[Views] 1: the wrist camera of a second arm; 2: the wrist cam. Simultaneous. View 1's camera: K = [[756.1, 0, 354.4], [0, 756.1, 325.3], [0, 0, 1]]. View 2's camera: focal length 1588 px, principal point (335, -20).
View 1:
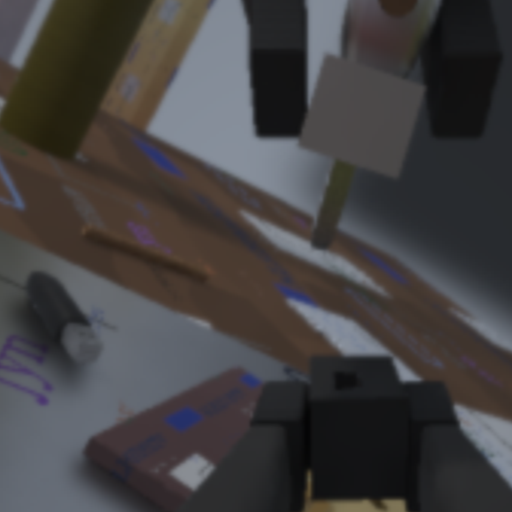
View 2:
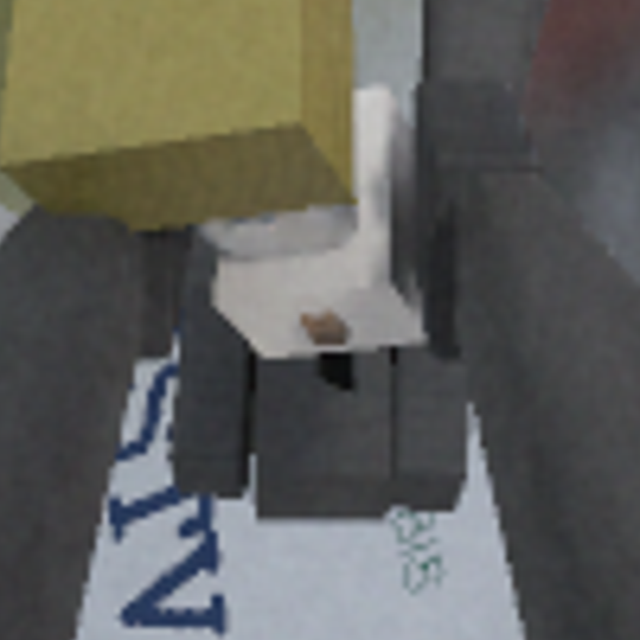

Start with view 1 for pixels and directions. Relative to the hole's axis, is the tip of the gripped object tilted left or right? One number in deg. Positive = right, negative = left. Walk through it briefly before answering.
Tip at (318, 247)
30 mm back along its center line: (375, 59)
If it were straight, that would be at (316, 49)
The difference has a component of 59.0 px right
At about 6.6 px/mm, that's 59.0 / 6.6 = 8.9 mm
Its rear end leans asin(8.9 / 30) = 17° that way, so its tip points left
So: -17
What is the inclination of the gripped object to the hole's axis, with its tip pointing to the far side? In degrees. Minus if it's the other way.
-1
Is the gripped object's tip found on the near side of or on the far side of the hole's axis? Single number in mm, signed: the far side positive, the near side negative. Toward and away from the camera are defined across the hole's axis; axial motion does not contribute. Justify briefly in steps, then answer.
View 1: tip at (318, 247), hole at (347, 379)
View 2: tip at (385, 304), hole at (336, 347)
Let g be the gap along the axis, d the offset away from view 1's camera, and s the offset to the right in view 1
s ≈ -4.5 mm
In view 1 it looks 21.2 mm out along the axis: 0.95 g + 0.31 d + 0.01 s = 21.2
In view 2 it looks 4.4 mm out along the axis: 0.33 g - 0.94 d - 0.03 s = 4.4
Solving: g = 21.4 mm, d = 3.0 mm
So: 3.0
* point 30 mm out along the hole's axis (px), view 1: (346, 194)
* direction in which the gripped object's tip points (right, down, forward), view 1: [-0.30, 0.93, 0.21]
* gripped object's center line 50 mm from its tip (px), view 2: (210, 70)
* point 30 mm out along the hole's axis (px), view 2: (343, 240)
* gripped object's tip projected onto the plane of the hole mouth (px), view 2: (376, 375)
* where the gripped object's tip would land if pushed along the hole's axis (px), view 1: (319, 374)
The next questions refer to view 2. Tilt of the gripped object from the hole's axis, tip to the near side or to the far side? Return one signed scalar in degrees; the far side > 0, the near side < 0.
2
